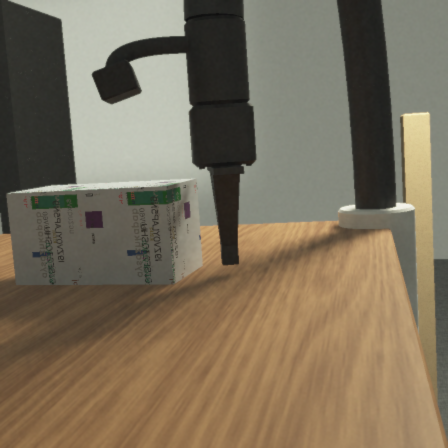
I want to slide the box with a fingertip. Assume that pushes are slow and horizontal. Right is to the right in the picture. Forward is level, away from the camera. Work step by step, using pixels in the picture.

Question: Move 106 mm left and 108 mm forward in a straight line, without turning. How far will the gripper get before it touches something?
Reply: Path of the gripper's tip: [230, 263] to [123, 250]
Height above the table: 9 mm to 9 mm
After 24 mm, a finger hits the box at [192, 179].
Answer: About 24 mm
